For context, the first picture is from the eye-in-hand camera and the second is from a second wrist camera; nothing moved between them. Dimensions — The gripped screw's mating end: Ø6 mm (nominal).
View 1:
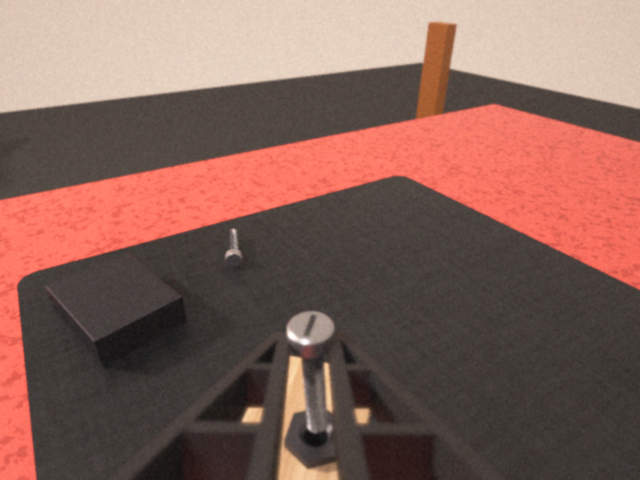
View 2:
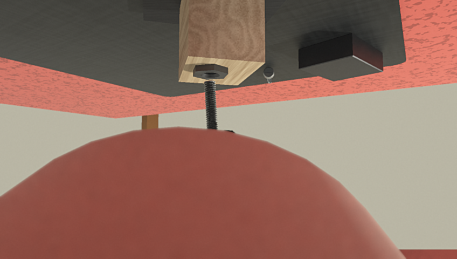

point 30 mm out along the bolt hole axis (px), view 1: (317, 357)
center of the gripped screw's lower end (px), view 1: (317, 424)
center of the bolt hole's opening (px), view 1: (316, 432)
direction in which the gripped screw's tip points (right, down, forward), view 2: [-0.06, -0.99, 0.09]
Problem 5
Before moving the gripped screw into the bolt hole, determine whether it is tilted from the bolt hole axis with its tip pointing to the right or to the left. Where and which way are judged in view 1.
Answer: right
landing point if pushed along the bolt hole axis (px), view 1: (317, 431)
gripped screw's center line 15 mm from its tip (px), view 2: (211, 111)
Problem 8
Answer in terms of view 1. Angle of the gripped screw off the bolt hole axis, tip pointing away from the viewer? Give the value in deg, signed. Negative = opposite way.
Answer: 0
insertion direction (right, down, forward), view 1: [0.00, 0.85, 0.53]
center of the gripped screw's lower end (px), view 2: (209, 81)
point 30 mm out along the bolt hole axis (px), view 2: (209, 134)
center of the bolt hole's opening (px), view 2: (210, 75)
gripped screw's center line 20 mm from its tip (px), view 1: (313, 375)
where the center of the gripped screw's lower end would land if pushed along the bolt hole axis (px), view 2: (209, 75)
